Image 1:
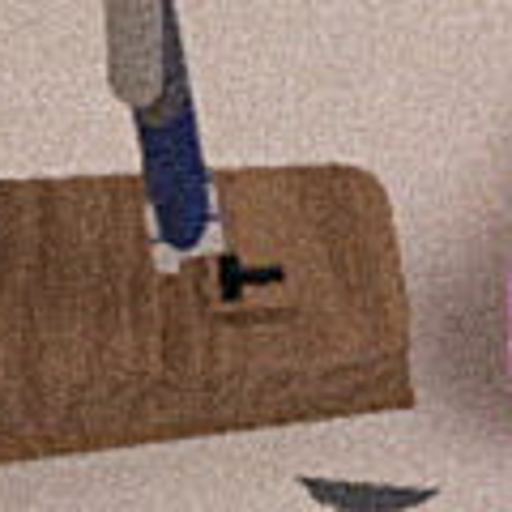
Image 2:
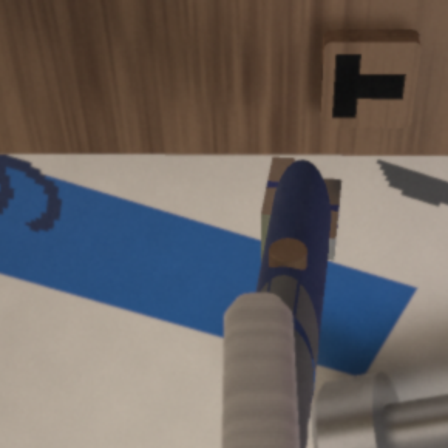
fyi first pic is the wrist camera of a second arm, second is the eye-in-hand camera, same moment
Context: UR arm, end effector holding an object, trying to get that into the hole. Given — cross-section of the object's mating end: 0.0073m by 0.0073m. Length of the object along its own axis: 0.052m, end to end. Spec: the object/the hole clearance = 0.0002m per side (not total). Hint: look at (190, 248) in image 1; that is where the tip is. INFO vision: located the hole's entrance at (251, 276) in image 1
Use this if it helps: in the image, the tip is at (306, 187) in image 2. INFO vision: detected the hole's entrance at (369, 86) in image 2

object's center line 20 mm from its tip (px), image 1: (162, 106)
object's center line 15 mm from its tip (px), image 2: (293, 278)
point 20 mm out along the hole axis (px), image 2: (380, 199)
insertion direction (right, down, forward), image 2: [0.04, -0.75, 0.66]
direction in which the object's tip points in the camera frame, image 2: [0.13, -0.72, 0.68]
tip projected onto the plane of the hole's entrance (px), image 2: (306, 129)
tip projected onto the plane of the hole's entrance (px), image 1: (195, 314)

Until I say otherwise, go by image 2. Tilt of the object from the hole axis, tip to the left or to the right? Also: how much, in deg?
right, 5 deg

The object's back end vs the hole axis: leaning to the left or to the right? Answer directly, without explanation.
left

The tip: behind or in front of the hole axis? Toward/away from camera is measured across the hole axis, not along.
behind

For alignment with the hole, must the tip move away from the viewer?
no

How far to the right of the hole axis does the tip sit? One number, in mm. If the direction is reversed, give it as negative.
-7.2

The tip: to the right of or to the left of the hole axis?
left

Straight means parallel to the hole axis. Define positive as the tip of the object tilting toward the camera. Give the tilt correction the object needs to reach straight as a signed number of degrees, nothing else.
2
